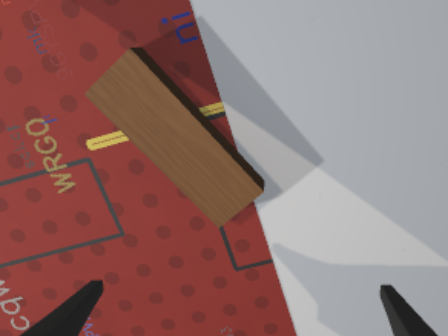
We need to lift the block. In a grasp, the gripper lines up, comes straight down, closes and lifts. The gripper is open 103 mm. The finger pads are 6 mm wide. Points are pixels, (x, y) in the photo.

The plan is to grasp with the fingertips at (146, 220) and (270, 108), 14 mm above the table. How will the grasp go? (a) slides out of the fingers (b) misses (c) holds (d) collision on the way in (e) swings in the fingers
c
